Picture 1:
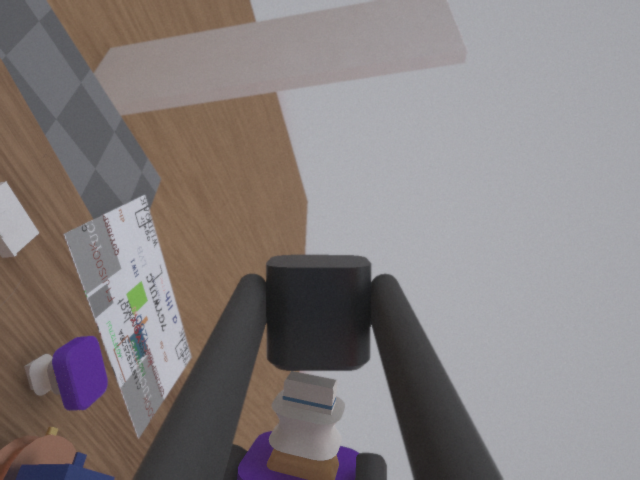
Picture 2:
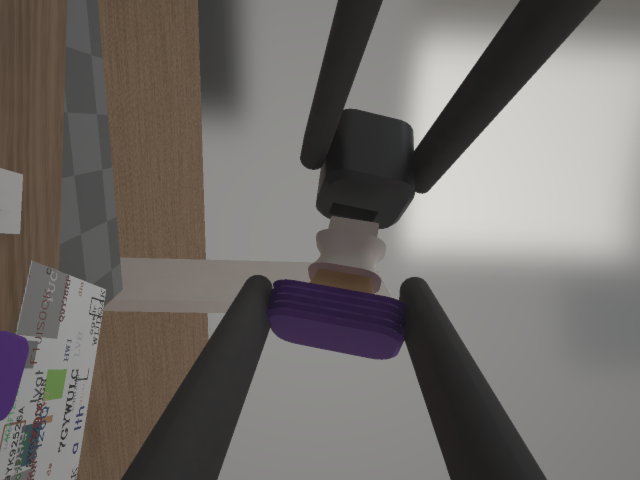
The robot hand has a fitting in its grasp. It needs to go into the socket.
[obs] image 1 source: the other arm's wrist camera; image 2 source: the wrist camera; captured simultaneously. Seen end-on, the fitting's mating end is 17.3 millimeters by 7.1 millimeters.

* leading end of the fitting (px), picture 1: (311, 379)
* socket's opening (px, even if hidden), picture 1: (312, 350)
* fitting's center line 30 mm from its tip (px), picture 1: (303, 458)
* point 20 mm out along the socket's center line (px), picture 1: (312, 404)
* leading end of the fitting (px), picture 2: (354, 224)
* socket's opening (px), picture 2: (353, 213)
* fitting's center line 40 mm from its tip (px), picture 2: (334, 330)
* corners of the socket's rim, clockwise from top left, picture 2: (332, 202), (377, 212), (372, 222), (328, 213)
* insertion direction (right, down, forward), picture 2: [0.11, -0.84, 0.53]
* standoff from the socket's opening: 9 mm
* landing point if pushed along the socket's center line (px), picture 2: (356, 205)
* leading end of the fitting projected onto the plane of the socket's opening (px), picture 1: (311, 355)

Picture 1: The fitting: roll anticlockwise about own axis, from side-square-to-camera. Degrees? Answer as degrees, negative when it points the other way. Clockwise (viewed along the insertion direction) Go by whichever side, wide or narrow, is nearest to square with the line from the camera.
+12

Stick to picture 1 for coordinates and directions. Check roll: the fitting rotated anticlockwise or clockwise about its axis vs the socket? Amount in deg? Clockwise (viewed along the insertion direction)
anticlockwise, 13°

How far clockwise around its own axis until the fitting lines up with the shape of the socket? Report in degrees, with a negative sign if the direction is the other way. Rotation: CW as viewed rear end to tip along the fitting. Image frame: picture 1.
+13

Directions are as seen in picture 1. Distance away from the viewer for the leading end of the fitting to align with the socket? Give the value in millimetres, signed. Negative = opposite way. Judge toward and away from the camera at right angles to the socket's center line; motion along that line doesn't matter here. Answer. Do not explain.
+5

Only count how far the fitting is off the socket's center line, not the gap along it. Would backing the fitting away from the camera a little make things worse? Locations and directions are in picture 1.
No

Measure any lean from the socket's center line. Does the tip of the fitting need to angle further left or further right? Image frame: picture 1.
Further left

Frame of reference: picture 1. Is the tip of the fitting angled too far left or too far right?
Too far right

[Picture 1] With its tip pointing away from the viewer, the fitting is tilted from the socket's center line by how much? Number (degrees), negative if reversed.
-3

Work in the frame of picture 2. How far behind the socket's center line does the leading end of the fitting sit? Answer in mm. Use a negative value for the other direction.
-5

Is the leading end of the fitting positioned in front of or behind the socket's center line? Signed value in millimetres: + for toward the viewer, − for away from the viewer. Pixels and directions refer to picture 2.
+5
